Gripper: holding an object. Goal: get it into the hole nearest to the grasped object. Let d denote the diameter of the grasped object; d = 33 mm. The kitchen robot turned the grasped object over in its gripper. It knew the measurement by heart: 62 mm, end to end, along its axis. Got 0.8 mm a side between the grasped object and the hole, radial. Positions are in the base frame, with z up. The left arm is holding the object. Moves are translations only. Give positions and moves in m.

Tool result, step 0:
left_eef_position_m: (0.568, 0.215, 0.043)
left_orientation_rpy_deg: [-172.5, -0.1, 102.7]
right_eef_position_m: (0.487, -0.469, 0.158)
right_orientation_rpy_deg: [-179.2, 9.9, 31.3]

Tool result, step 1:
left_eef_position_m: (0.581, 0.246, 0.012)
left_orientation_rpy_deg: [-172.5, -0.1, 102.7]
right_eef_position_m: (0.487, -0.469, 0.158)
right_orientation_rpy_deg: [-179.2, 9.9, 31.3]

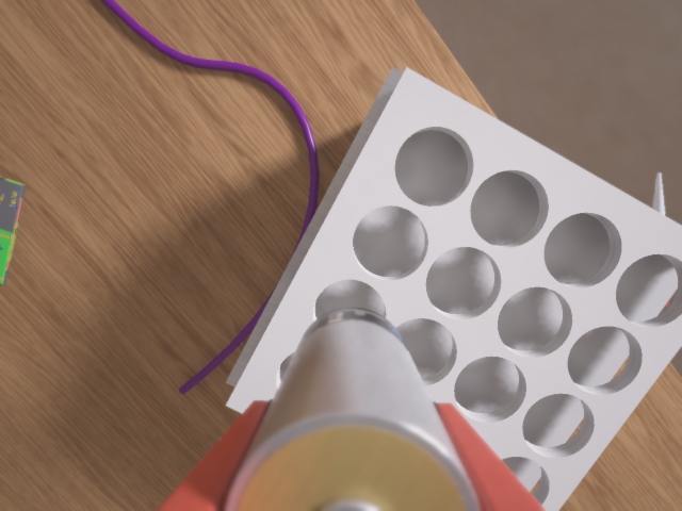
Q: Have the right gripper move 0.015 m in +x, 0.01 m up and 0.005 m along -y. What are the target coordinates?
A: (0.502, -0.474, 0.168)
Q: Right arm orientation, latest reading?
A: [-179.2, 9.9, 31.3]
